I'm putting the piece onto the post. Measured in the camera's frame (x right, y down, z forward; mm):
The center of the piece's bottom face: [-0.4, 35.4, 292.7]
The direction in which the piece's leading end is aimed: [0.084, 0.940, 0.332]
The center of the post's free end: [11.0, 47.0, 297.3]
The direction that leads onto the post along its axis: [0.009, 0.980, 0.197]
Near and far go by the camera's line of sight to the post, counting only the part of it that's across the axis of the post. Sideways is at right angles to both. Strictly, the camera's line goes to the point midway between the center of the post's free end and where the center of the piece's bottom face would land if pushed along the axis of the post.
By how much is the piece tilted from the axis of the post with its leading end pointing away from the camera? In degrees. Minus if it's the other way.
8
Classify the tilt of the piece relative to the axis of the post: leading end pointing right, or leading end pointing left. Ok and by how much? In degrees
right, 4°
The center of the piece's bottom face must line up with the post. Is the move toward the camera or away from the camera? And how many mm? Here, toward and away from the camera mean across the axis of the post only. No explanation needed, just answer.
away, 2.4 mm
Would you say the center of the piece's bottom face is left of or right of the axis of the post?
left
